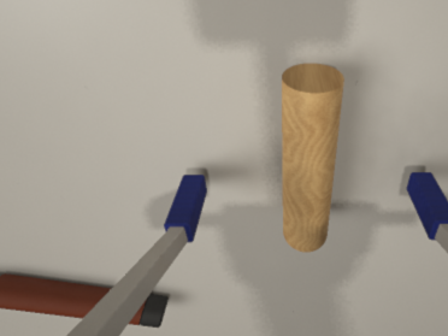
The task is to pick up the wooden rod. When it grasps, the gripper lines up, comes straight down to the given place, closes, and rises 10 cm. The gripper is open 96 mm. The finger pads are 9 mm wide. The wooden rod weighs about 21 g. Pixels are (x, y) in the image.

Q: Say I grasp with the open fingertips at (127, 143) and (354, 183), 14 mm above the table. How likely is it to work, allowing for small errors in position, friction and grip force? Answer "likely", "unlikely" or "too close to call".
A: too close to call
